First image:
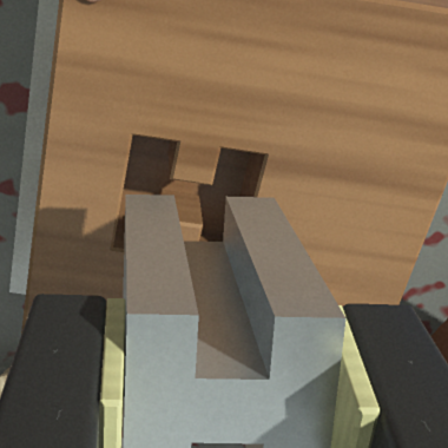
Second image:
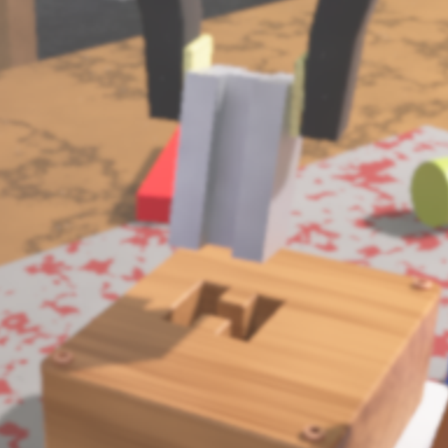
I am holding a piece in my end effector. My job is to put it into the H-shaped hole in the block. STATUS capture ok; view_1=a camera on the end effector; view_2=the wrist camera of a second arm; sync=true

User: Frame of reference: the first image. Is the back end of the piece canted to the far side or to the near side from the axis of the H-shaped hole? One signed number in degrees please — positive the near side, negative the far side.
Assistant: +11.0
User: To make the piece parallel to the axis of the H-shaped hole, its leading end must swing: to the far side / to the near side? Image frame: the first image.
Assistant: near side
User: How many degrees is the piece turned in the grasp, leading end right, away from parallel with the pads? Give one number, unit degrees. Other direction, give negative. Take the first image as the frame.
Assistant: -1.2
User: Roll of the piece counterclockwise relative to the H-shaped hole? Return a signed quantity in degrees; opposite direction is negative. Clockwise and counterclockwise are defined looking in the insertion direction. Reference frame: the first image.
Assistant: +7.3
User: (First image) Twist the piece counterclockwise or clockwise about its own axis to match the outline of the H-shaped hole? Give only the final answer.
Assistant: clockwise
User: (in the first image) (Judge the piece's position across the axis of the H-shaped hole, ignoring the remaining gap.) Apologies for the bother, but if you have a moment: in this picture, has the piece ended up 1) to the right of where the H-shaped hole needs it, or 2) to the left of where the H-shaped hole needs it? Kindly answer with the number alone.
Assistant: 1
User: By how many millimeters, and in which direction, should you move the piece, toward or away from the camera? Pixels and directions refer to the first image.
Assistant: 0.6 mm toward the camera
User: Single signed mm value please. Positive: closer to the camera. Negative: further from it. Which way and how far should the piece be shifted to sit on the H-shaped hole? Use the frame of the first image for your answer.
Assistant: 0.6
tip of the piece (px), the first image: (196, 264)
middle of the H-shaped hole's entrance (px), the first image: (186, 203)
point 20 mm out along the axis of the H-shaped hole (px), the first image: (192, 263)
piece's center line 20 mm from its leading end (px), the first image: (209, 320)
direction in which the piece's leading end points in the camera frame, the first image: [-0.01, -0.28, 0.96]
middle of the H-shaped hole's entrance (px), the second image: (223, 309)
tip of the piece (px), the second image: (228, 244)
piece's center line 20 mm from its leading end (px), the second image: (238, 166)
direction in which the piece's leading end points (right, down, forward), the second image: [-0.09, 0.92, 0.37]
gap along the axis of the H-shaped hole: 1.95 cm
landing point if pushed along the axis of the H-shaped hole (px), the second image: (225, 310)
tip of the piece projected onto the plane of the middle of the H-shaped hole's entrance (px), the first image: (190, 206)
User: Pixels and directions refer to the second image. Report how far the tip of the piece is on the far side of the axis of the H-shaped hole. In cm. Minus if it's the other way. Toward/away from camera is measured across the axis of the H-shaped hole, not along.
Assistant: -0.07
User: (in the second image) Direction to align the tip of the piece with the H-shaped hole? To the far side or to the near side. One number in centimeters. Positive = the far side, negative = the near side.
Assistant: +0.07
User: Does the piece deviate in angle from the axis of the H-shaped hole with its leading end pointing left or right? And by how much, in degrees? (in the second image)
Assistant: 4.4° left
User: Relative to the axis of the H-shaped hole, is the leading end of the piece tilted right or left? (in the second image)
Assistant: left
